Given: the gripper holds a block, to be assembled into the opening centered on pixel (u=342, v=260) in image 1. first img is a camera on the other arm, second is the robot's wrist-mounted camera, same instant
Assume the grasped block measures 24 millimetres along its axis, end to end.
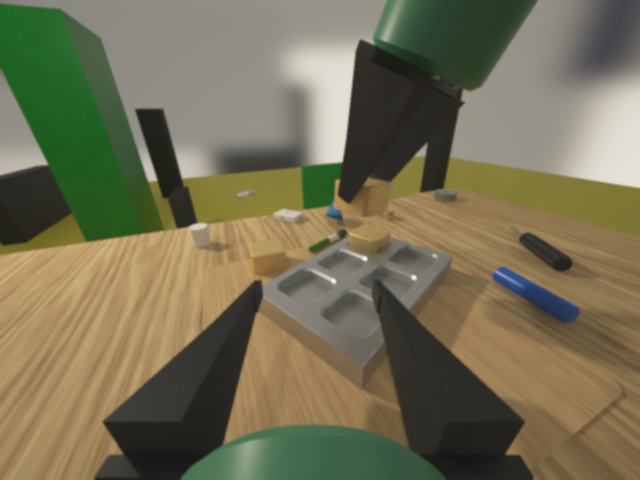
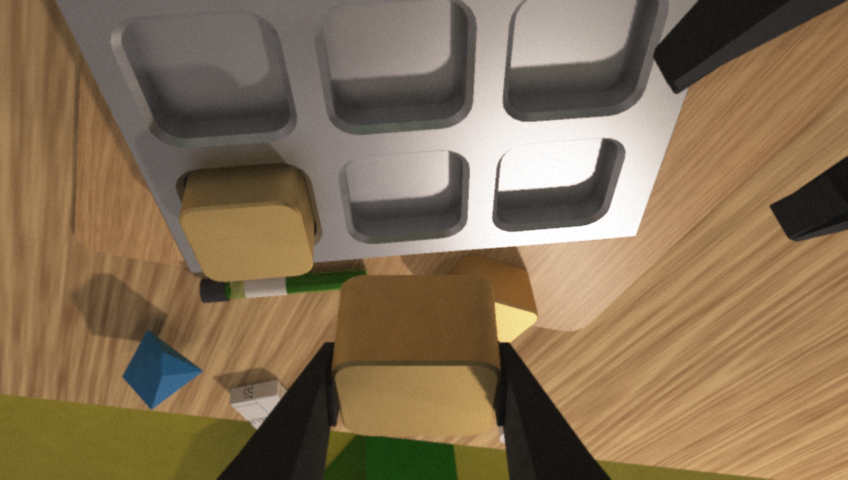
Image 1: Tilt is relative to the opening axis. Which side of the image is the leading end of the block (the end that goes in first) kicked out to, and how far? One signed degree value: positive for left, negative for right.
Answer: 3°

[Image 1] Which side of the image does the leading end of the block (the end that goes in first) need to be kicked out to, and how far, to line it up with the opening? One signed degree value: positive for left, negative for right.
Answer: -3°

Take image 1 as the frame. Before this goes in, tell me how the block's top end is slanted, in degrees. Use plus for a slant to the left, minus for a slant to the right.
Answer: -3°

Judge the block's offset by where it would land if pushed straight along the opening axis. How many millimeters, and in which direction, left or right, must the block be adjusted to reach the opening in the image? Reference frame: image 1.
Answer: 15.6 mm, left

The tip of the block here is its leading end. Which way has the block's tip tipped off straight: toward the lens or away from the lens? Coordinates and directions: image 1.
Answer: Toward the lens, by 4°.

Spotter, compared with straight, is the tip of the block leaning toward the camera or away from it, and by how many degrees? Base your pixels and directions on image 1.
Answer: Toward the camera, 4°

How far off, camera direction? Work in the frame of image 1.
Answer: 10.1 mm too close to the camera.

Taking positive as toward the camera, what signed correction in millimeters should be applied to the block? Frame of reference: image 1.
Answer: -10.1 mm

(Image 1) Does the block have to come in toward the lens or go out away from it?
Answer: out
